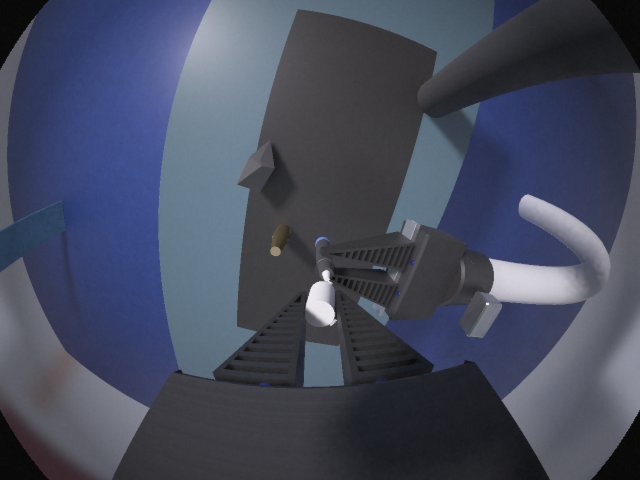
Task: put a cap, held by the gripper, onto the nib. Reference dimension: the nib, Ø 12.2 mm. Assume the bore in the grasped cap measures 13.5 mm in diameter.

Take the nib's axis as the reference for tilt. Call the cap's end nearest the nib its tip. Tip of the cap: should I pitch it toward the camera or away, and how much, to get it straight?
Toward, 10°
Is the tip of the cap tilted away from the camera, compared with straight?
Yes
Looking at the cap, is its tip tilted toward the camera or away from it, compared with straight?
away
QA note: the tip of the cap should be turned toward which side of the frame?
Left
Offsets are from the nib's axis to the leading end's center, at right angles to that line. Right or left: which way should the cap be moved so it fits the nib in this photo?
right
